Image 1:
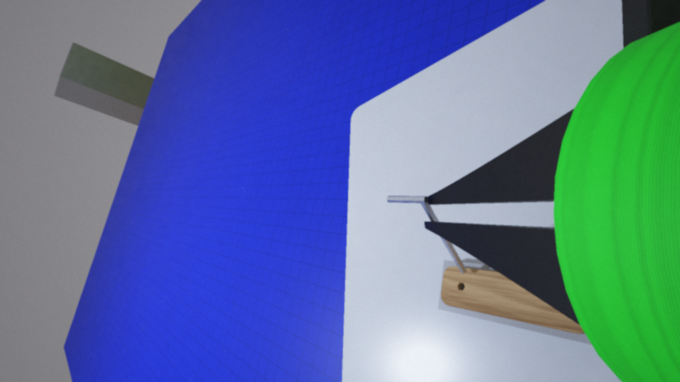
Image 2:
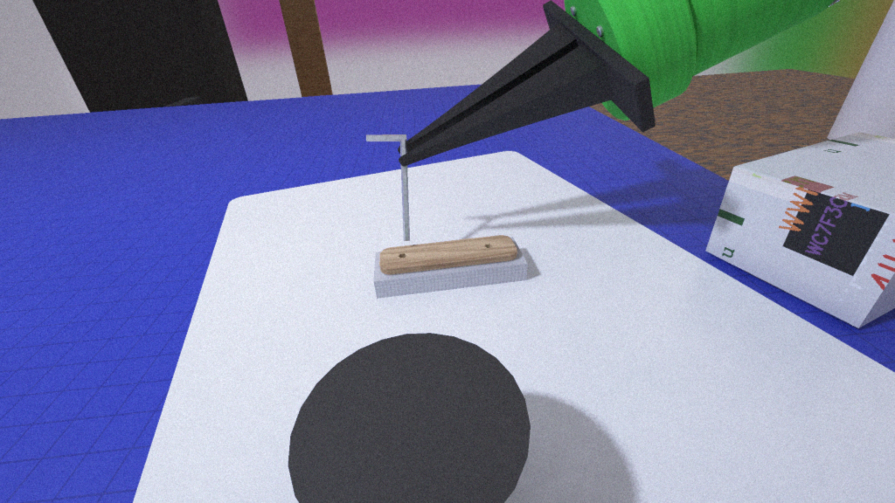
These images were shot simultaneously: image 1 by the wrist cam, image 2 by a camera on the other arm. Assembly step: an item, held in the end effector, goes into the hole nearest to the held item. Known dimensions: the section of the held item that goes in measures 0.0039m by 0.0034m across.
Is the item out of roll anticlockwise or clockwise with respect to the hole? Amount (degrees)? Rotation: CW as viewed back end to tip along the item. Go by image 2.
Can't tell exactly from this view: probably between 23° clockwise and 11° anticlockwise. I'd look again from closer, or from another side.
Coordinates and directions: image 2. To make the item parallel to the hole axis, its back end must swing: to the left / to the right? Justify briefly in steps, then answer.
Tip at (406,240)
50 mm back along its center line: (403,155)
If it were straight, that would be at (396,159)
The difference has a component of 8.6 px to the right
At about 1.81 px/mm, that's 8.6 / 1.81 = 4.8 mm
Its back end leans asin(4.8 / 50) = 6° that way, so its tip points to the left
So: Left
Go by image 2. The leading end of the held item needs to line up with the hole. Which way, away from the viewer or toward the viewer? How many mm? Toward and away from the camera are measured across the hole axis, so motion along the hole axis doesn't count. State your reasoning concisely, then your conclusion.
Image 2: tip at (406,240), hole at (402,255)
Image 1: tip at (463,271), hole at (461,286)
Let g be the gap along the axis, d the offset away from image 2's camera, and s the offset to the right in image 2
s ≈ 3.5 mm
In image 2 it looks 8.1 mm out along the axis: 0.85 g + 0.53 d = 8.1
In image 1 it looks -8.8 mm across the axis (down is positive): -1.0 d - 0.08 s = -8.8
Solving: g = 4.2 mm, d = 8.5 mm
So: Toward, 8.5 mm
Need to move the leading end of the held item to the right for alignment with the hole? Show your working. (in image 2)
Tip at (406,240), hole at (402,255)
Gap along the axis ≈ 4.2 mm
Pushed straight in, it lands at (407,247)
Its miss has a component of 6.0 px to the right
Scale that way ≈ 1.72 px/mm
Offset = 6.0 / 1.72 = 3.5 mm
So: No
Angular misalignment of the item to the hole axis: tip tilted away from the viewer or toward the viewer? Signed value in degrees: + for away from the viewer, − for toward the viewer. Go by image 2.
-28
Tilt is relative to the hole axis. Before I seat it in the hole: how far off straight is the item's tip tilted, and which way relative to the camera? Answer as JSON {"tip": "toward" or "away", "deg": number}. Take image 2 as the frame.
{"tip": "toward", "deg": 28}
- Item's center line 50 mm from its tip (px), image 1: (430,213)
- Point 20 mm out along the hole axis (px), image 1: (441,282)
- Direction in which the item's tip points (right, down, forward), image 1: [0.50, 0.70, 0.51]
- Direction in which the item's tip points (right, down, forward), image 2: [0.03, 1.00, 0.04]
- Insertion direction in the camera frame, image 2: [0.05, 0.86, 0.51]
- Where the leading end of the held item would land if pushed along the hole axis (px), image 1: (467,272)
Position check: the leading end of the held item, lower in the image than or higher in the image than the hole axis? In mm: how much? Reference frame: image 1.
Higher, 8.9 mm
